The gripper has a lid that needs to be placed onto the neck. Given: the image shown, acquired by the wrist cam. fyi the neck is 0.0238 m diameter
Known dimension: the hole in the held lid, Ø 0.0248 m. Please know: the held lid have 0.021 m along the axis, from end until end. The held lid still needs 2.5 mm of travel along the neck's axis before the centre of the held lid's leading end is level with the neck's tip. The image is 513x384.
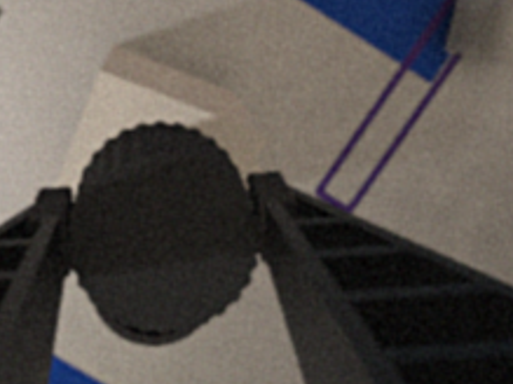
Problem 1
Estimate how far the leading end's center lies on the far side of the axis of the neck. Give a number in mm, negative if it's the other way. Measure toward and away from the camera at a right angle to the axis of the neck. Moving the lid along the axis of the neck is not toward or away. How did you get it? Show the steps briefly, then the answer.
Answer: Leading end at [160, 202], neck at [153, 288]
Gap along the axis ≈ 2.5 mm
Pushed straight on, it lands at [160, 199]
Its miss has a component of 88.6 px to the near side
Scale that way ≈ 5.17 px/mm
Offset = 88.6 / 5.17 = 17.1 mm
Answer: -17.1
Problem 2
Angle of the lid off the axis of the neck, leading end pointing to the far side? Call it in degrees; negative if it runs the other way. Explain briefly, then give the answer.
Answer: If it were straight, the lid would be seen about 15° from end-on
It's seen about 19° from end-on
Its tail end leans 19 - 15 = 4° to the far side, so its leading end points to the near side
Answer: -4
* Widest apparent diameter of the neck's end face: 121 px
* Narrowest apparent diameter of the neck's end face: 114 px
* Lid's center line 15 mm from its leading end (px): [162, 232]
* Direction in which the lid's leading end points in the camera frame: [0.01, -0.27, 0.96]
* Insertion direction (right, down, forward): [0.02, -0.20, 0.98]
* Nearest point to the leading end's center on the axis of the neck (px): [153, 293]
